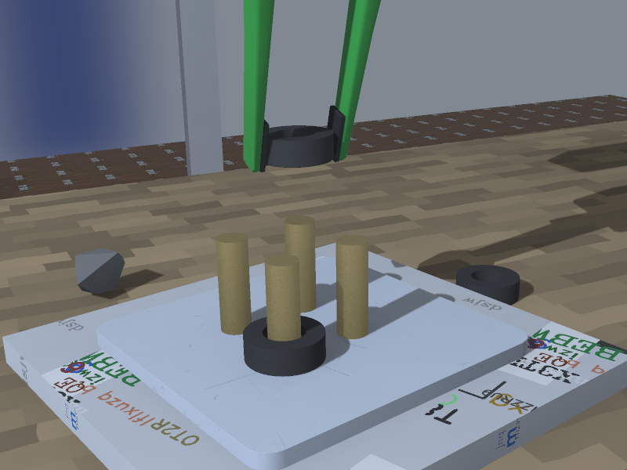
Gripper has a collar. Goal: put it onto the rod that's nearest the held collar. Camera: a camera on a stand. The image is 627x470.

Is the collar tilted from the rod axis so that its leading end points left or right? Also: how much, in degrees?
0°

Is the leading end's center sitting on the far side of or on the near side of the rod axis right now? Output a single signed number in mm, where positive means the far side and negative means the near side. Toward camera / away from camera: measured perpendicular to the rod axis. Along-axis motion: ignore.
0

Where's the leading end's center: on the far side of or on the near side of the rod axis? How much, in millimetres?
0 mm

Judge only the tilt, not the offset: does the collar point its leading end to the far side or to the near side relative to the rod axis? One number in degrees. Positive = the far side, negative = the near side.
0
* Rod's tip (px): x=299, y=220
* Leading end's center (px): x=295, y=158
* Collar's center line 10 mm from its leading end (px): x=295, y=136
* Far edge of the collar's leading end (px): x=295, y=150
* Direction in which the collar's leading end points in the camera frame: [0.02, 0.95, 0.32]
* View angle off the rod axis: 72°
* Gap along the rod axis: 29 mm
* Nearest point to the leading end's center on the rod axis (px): x=297, y=158
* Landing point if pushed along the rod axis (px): x=297, y=220
